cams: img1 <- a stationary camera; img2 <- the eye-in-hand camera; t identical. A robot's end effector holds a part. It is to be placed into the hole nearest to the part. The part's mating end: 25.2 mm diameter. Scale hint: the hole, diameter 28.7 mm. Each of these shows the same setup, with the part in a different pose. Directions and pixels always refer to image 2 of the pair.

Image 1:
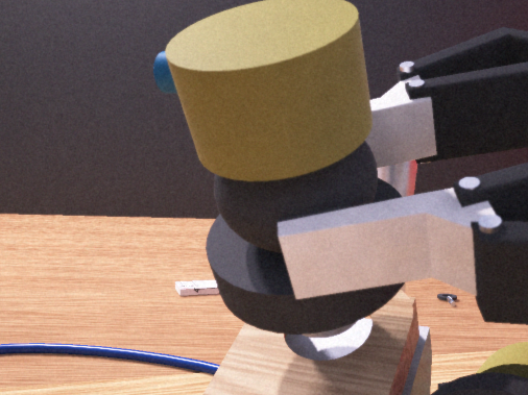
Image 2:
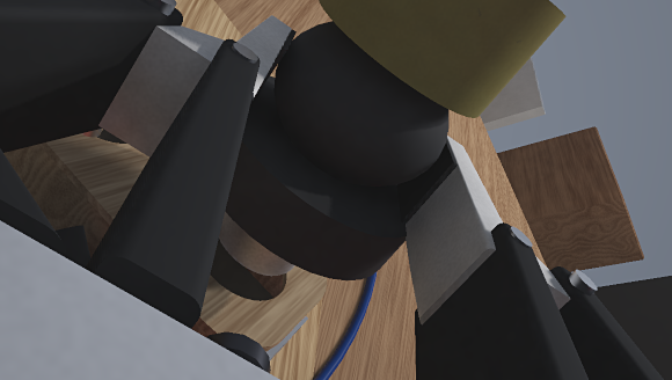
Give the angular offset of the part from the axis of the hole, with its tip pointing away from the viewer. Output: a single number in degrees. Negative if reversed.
0
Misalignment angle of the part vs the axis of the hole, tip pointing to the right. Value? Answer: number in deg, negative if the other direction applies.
0

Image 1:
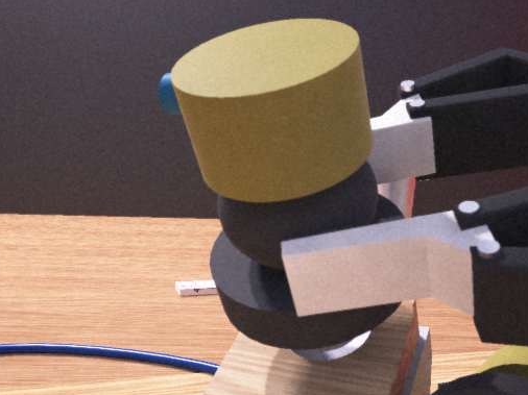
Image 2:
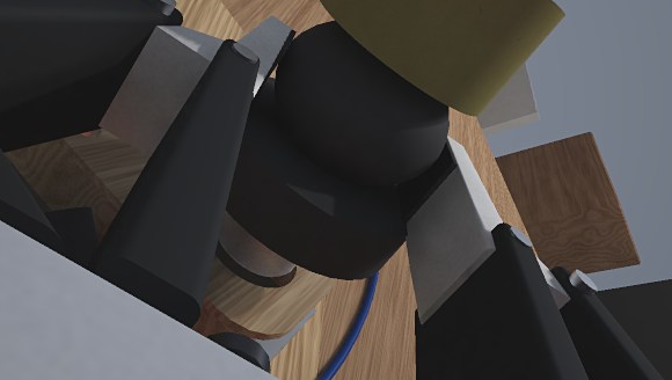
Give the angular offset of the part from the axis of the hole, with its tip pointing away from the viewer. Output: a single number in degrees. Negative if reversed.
0
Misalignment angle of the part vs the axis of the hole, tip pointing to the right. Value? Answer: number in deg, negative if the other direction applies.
0

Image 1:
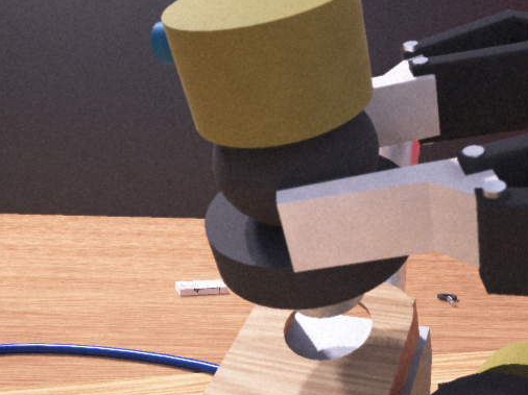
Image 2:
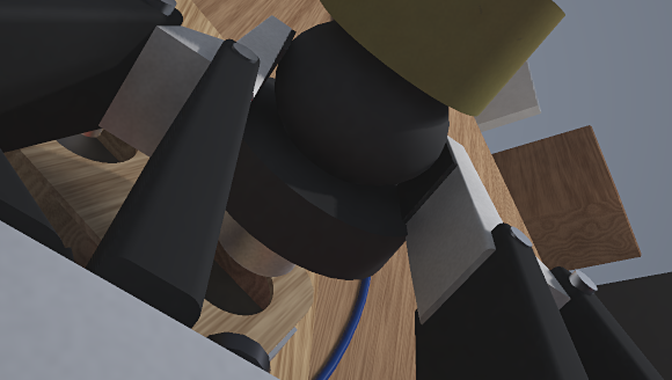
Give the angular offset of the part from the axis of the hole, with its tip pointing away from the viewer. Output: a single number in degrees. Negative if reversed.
-1
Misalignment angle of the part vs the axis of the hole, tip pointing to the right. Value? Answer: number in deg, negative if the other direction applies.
-1

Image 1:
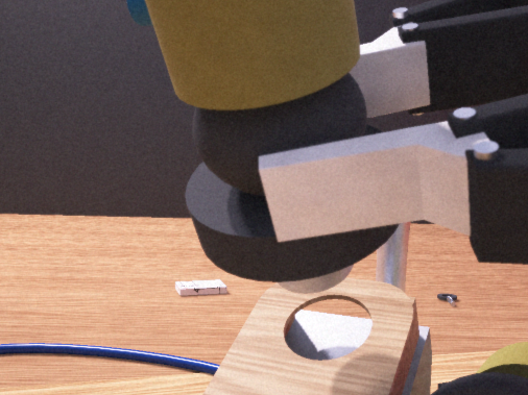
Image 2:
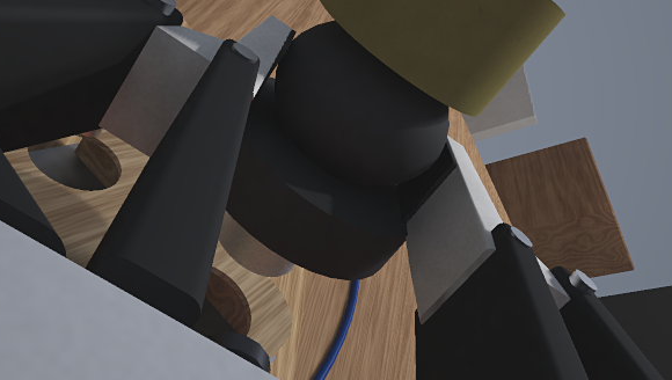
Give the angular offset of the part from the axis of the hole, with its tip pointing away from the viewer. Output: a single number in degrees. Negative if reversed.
0
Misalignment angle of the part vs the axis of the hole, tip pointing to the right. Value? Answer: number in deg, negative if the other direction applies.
0
